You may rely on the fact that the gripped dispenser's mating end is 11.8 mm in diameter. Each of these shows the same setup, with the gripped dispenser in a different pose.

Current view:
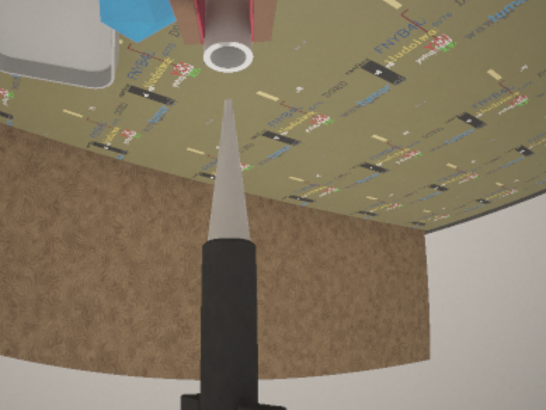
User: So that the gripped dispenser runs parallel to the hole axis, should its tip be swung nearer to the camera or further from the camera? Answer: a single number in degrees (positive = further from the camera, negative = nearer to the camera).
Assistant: 0.0
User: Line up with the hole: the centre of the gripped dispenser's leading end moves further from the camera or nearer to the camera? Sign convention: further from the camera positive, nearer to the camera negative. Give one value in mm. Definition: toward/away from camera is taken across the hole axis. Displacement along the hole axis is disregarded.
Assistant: 0
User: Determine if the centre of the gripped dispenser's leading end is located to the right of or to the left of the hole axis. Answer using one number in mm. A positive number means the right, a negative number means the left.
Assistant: 0
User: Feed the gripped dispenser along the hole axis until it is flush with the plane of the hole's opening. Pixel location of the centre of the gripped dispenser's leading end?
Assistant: (228, 57)

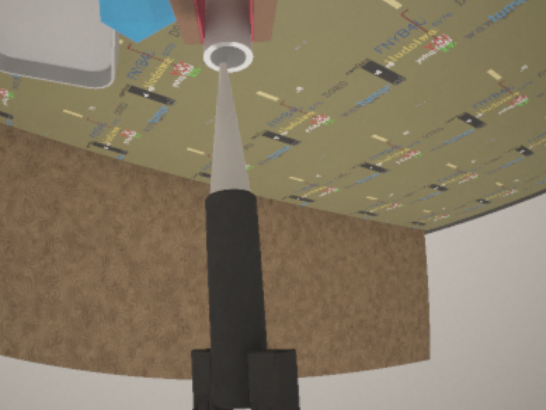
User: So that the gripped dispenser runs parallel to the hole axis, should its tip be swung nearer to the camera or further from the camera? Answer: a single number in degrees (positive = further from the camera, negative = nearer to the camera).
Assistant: 1.7
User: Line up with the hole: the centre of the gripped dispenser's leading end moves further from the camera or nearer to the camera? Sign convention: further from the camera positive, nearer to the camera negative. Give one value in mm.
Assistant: 1
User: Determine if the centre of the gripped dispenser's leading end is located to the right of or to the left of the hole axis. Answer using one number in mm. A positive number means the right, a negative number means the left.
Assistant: -2
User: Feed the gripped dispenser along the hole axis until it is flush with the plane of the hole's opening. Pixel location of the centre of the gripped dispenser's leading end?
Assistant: (223, 55)

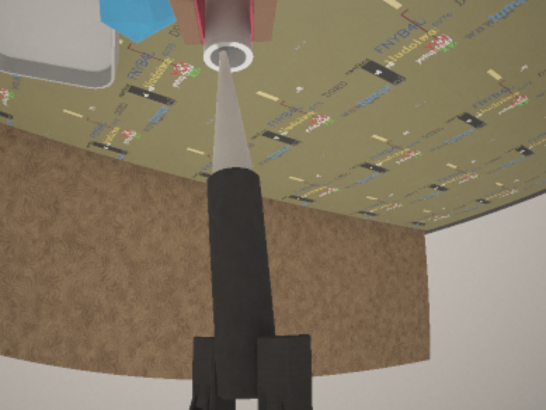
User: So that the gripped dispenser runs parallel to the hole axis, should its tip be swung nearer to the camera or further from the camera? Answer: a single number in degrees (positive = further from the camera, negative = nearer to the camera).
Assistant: -3.1
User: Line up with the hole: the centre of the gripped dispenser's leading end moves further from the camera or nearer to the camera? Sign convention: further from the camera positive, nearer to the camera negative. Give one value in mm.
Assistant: 3
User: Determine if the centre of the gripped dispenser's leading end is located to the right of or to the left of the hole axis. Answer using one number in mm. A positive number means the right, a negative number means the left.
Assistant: -2
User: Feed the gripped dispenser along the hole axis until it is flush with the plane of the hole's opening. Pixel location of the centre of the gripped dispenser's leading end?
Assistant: (223, 52)

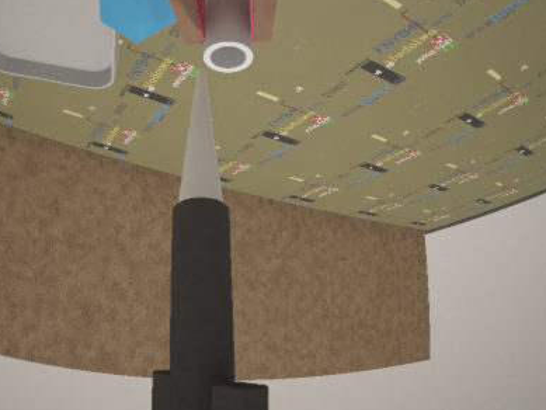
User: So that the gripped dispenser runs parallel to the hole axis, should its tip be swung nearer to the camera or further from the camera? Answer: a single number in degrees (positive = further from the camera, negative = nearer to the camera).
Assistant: -4.3
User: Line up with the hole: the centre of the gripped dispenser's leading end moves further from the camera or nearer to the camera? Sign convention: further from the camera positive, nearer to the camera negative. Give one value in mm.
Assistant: 6
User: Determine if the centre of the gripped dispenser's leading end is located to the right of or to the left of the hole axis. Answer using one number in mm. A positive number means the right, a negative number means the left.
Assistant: -9
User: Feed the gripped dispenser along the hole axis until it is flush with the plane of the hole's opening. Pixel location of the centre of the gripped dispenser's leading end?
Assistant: (202, 46)

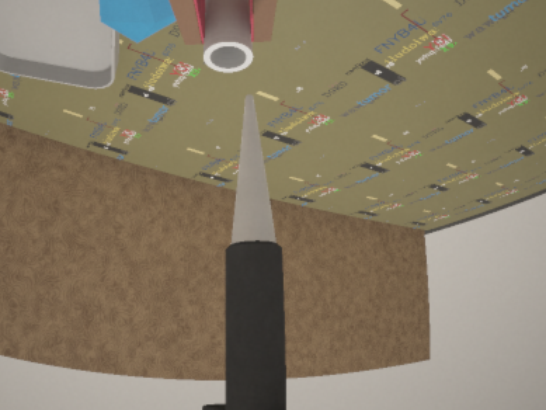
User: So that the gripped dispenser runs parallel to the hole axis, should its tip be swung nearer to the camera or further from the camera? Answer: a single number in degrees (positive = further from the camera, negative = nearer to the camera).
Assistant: 0.0
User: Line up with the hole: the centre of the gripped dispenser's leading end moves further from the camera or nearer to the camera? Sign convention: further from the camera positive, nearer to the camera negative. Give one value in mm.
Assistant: 5
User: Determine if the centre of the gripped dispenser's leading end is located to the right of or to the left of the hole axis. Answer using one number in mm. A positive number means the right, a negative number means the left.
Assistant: 7
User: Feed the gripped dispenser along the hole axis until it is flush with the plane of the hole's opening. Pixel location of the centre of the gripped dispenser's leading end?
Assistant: (247, 47)

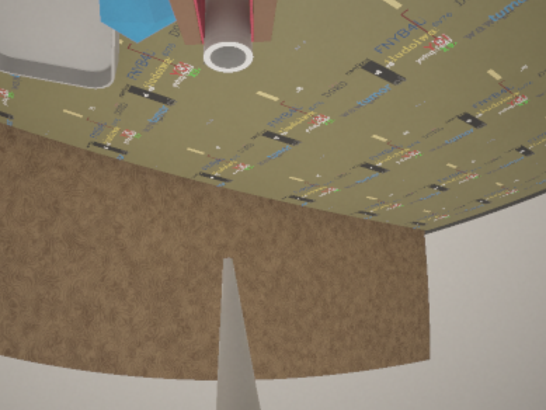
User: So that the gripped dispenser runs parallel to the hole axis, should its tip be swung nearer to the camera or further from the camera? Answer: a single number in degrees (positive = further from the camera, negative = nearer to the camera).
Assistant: -5.2
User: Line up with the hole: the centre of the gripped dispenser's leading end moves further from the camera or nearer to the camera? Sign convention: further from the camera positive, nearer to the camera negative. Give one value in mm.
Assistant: 4
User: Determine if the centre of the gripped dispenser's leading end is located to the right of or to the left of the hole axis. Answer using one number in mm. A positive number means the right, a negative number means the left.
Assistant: 0
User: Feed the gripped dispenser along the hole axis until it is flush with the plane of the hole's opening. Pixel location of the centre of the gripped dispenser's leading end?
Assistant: (227, 51)

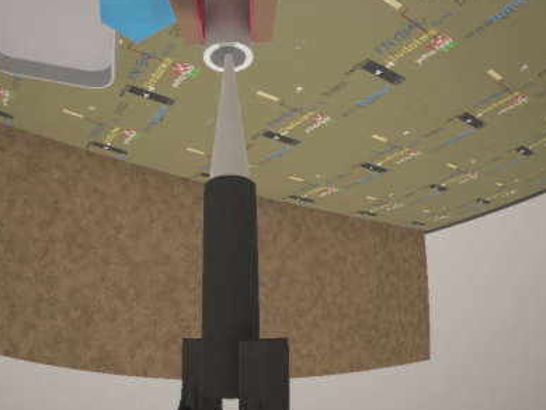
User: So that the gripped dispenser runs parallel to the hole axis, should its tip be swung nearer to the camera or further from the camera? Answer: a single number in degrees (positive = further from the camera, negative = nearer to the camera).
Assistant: -0.1
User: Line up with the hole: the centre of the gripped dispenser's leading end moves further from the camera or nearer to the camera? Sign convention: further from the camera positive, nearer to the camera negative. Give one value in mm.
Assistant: 2
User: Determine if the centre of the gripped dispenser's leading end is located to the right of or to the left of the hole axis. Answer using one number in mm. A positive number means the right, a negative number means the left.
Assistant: 0
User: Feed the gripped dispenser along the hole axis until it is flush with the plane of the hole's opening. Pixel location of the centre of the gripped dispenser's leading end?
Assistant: (228, 54)

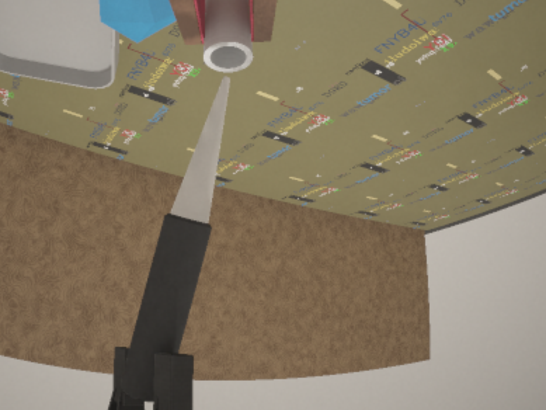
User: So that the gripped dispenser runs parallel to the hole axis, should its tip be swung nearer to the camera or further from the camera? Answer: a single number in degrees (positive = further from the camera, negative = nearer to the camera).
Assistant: 15.6
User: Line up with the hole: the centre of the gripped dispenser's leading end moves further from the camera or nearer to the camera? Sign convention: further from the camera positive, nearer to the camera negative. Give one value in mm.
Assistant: 4
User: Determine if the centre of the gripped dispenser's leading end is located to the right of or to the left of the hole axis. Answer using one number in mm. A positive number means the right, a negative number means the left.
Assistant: 0
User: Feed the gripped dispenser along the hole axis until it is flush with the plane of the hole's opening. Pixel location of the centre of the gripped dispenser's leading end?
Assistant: (226, 50)
